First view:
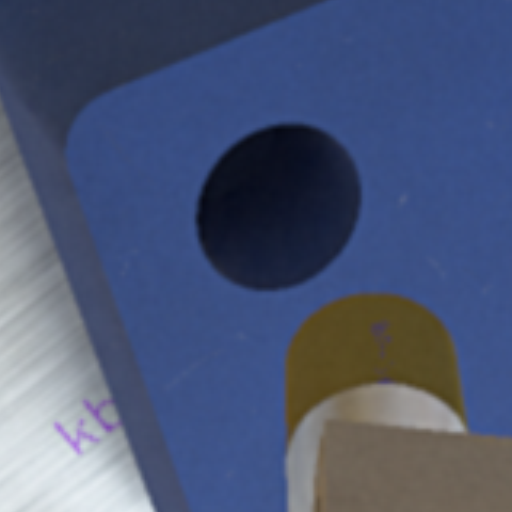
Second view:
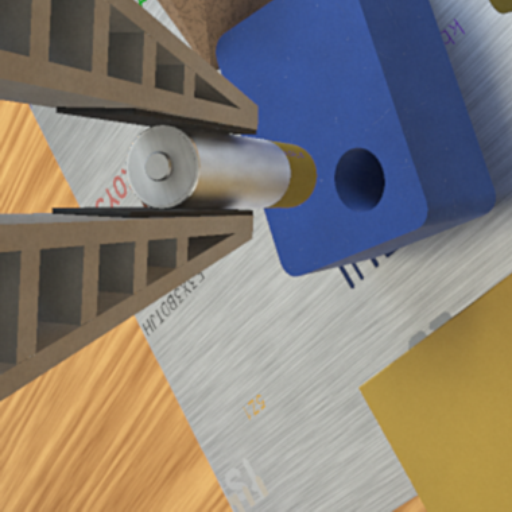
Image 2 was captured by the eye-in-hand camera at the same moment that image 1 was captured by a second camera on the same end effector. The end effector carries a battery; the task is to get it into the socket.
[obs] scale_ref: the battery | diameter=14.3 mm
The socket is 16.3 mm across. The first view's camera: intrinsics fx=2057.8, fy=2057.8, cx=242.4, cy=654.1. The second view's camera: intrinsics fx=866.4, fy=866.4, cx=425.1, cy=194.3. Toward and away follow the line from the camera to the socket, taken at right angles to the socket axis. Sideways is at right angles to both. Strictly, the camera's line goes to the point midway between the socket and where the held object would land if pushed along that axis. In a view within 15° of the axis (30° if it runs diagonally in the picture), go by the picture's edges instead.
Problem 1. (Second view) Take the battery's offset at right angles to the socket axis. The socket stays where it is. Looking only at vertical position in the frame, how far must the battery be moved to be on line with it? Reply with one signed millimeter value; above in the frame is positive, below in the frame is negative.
-2.8 mm
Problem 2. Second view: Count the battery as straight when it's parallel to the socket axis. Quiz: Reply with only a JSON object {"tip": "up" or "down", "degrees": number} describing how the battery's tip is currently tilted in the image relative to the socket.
{"tip": "down", "degrees": 4}
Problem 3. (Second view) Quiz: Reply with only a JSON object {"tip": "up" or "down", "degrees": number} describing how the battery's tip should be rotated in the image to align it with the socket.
{"tip": "up", "degrees": 4}
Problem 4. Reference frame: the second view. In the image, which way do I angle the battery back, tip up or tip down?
Tip up
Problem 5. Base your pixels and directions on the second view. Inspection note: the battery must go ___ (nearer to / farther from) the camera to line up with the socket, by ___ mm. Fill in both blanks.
Farther from, 1.9 mm
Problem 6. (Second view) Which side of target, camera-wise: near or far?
Near.
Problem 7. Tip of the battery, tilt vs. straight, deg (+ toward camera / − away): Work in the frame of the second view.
-19°
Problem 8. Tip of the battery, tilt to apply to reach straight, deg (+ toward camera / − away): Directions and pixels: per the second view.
19°
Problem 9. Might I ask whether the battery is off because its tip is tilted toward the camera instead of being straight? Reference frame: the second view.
No
